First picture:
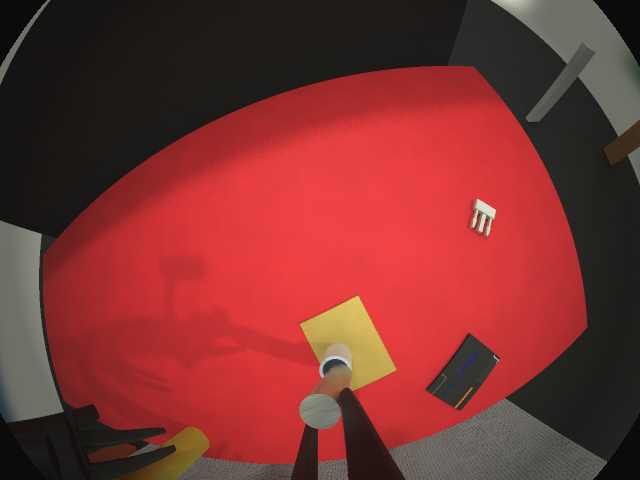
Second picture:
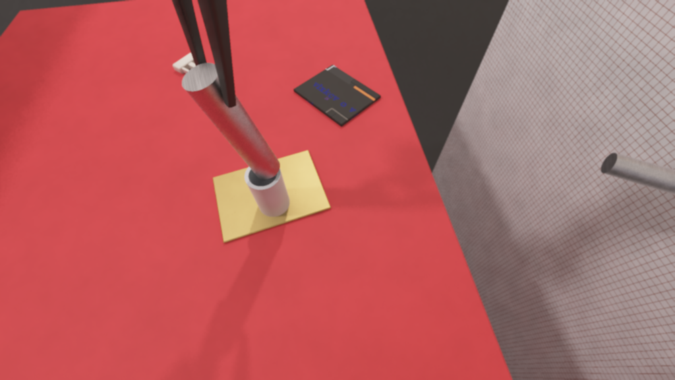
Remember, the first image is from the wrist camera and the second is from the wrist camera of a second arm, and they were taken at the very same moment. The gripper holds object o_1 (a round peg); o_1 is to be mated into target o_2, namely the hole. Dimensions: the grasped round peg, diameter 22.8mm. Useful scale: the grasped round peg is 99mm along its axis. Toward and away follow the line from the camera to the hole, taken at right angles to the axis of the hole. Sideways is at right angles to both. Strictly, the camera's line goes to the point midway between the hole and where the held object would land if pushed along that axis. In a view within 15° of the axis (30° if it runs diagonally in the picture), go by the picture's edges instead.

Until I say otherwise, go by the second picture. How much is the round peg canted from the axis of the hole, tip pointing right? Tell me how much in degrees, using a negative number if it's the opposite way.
10
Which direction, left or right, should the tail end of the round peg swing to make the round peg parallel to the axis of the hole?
Right
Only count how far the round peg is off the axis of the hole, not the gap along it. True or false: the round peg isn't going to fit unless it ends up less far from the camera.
True
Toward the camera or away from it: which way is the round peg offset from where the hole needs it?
Away
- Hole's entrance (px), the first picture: (335, 370)
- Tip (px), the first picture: (340, 375)
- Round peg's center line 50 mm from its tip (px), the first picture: (332, 389)
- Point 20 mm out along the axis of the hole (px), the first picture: (334, 378)
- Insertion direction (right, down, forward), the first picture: [0.12, 0.20, 0.97]
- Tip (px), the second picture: (267, 167)
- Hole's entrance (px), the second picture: (262, 174)
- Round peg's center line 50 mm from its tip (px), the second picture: (240, 131)
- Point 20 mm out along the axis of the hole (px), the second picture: (257, 160)
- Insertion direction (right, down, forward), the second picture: [0.02, 0.52, 0.85]
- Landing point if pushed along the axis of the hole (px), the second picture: (268, 169)
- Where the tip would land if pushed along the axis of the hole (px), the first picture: (340, 374)
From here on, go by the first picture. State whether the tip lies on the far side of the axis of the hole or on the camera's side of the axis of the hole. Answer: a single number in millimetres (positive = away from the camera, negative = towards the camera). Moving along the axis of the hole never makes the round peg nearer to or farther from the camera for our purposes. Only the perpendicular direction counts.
3.1
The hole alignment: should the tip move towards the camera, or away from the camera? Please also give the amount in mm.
Towards, 3.1 mm
